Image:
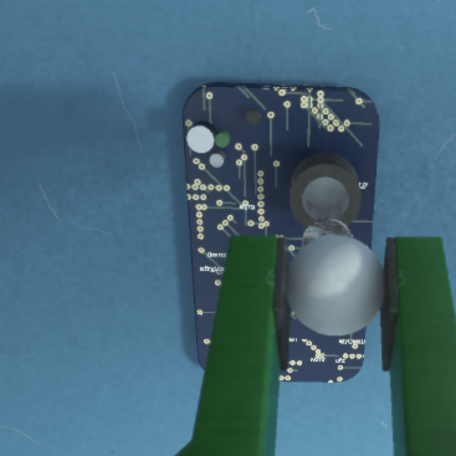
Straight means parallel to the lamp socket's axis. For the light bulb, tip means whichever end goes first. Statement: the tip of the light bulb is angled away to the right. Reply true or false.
false
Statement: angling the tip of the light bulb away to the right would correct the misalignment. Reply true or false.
true
